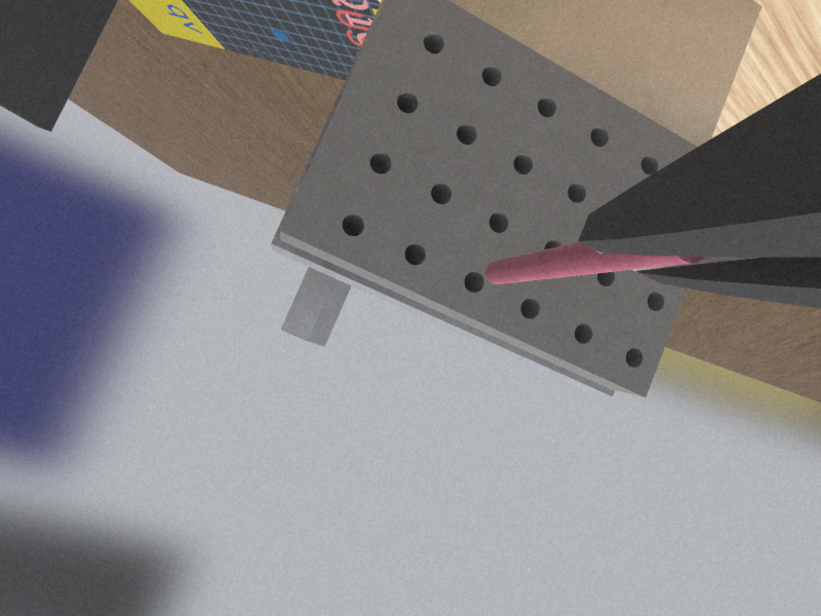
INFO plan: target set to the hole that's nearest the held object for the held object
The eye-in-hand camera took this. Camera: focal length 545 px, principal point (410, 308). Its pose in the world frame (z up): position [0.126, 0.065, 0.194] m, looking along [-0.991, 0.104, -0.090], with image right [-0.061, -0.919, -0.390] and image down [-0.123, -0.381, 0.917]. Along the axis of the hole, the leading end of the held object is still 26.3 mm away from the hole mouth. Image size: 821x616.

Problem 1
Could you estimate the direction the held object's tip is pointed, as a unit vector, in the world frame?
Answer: [-0.95, 0.31, 0.00]
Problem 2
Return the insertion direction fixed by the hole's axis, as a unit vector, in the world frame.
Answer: [-0.95, 0.31, 0.00]
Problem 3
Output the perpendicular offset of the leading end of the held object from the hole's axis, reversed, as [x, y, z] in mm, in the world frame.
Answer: [-1.0, -3.0, 0.2]
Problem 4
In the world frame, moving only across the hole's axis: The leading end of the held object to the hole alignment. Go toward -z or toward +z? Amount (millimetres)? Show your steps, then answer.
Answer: Move toward the bottom of the picture ≈ 1.8 mm, along [-0.16, -0.51, 0.84]
Move further from the camera ≈ 2.6 mm, along [-0.26, -0.80, -0.54]
z: 1.8 × 0.84 + 2.6 × -0.54 = 0.1 mm
So: +z, 0.1 mm
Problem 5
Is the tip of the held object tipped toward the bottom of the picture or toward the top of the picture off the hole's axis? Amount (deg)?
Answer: 0°
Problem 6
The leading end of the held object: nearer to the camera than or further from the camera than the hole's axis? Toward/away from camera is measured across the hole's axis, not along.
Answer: nearer
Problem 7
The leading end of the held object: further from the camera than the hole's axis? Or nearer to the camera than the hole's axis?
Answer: nearer
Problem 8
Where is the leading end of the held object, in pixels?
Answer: (496, 272)
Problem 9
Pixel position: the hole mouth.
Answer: (474, 282)
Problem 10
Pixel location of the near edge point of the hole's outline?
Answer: (464, 283)
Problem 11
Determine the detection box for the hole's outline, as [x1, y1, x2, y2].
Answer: [464, 271, 484, 292]
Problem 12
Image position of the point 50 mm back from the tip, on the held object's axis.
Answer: (597, 255)
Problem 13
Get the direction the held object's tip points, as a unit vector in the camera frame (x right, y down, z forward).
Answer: [-0.22, 0.00, 0.97]
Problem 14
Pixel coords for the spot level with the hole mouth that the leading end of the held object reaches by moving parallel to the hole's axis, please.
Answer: (465, 277)
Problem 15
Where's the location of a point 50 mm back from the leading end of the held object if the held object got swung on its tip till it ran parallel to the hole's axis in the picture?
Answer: (597, 255)
